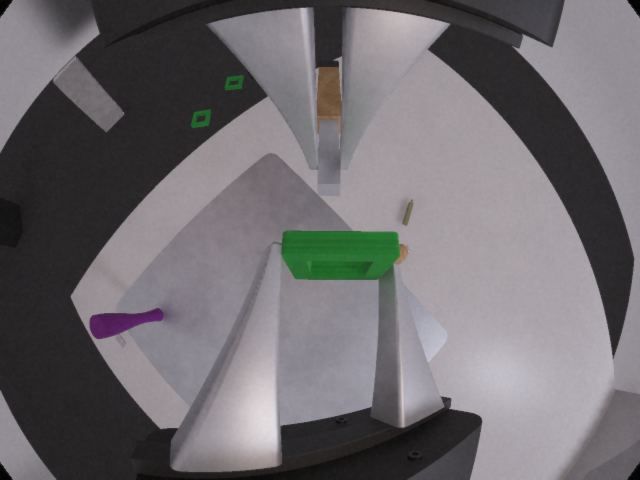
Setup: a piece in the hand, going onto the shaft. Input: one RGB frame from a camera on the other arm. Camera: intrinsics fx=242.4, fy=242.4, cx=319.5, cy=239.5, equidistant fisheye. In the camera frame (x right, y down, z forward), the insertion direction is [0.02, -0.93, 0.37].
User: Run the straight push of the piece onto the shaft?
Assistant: Yes. It's lined up and straight, so push it straight on.
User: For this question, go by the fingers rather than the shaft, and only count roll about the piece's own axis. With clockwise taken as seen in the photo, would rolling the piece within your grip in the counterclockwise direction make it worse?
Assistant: Yes
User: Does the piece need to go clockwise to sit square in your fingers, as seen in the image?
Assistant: Yes
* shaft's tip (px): (328, 190)
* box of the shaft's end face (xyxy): [317, 183, 340, 196]
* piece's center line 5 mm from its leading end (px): (338, 263)
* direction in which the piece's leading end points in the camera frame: [0.02, -0.93, 0.37]
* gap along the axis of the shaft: 26.9 mm
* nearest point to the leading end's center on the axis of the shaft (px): (328, 252)
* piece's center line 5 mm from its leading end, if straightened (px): (338, 263)
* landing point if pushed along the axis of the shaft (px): (338, 186)
